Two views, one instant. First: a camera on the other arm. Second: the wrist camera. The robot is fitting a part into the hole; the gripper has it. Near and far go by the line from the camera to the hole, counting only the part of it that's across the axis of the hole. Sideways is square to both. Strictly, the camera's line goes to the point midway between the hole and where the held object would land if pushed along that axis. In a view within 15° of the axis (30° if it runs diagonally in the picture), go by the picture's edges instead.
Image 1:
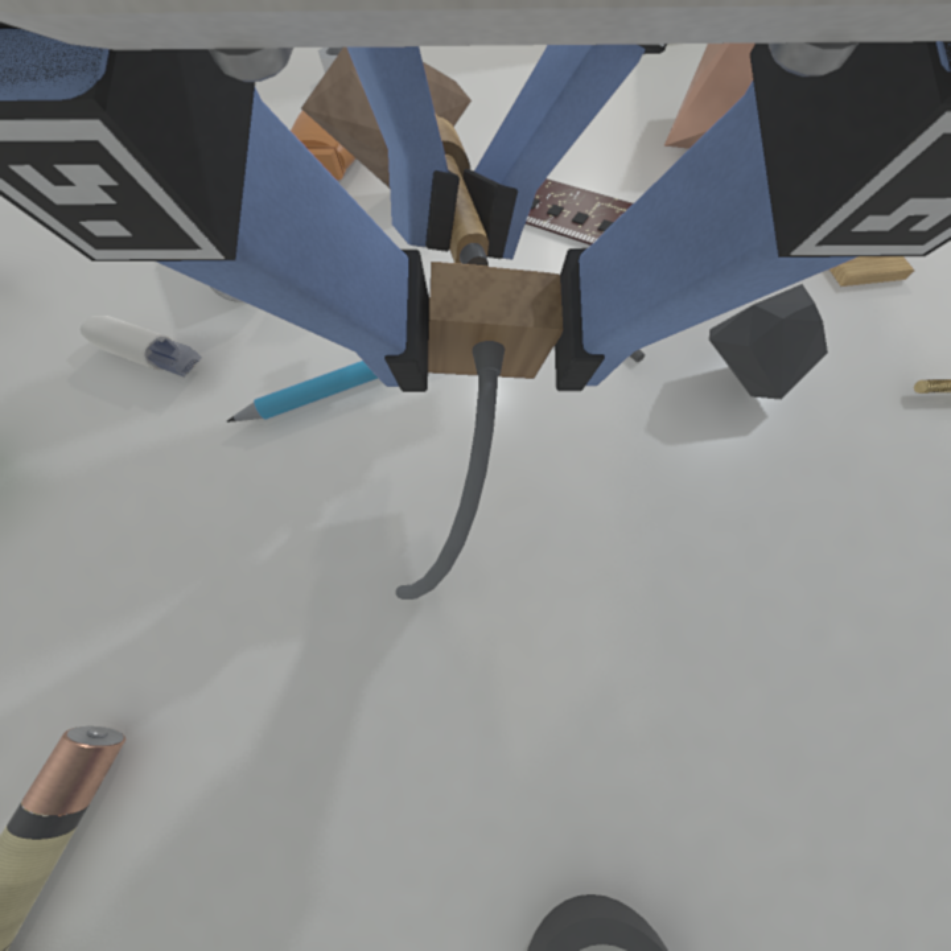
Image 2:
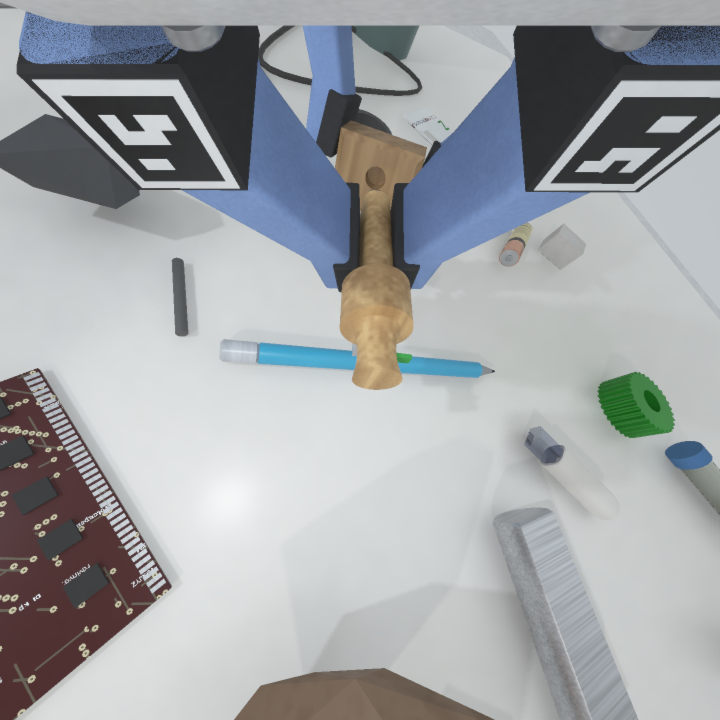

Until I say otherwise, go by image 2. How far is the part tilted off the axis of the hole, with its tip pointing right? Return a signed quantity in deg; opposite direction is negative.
-15.3

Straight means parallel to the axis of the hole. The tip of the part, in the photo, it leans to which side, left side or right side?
left

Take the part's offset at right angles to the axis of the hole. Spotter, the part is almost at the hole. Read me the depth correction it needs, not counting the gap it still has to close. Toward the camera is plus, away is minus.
+2.5 mm

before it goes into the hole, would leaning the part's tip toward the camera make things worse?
yes
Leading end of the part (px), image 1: (476, 267)
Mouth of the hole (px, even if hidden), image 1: (487, 291)
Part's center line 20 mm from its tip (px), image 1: (457, 218)
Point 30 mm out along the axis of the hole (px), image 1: (485, 193)
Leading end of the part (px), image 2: (374, 198)
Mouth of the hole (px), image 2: (375, 178)
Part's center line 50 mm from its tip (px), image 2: (376, 321)
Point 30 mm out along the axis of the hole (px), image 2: (358, 210)
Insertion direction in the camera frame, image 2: [0.19, -0.72, 0.67]
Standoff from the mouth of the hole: 0.0092 m
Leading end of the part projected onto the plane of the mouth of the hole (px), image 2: (378, 189)
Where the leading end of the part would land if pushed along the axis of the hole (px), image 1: (477, 299)

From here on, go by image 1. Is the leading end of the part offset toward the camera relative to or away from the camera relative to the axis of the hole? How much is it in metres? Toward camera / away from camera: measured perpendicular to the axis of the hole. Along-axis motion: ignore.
Away, 0.0026 m
